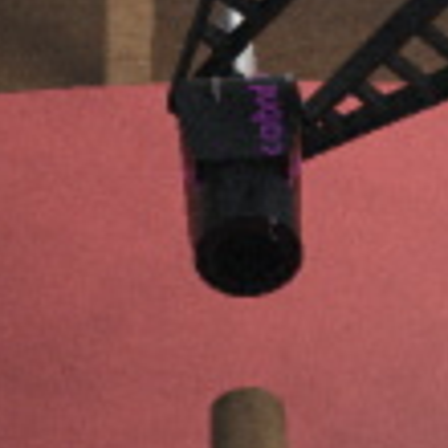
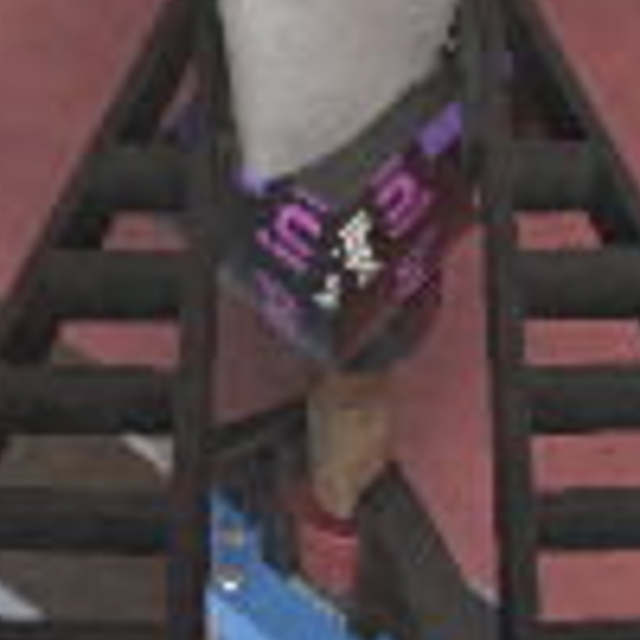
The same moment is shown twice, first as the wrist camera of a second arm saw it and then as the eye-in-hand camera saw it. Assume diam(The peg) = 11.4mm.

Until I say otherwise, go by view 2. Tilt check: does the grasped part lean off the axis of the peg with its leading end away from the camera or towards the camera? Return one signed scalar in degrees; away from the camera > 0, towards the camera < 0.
0
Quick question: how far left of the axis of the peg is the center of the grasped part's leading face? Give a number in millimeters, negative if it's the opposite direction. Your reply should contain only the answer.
-0.1
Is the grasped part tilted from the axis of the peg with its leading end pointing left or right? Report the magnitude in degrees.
Right, 1 degree
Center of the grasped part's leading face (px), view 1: [248, 257]
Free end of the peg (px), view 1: [246, 403]
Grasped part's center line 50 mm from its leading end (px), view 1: [237, 112]
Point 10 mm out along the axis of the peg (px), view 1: [244, 357]
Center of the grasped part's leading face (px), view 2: [353, 293]
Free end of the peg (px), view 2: [350, 382]
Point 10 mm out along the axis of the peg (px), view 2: [351, 353]
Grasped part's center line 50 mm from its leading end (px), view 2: [352, 40]
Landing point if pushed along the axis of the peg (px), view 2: [350, 399]
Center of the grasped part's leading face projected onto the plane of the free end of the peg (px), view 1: [256, 394]
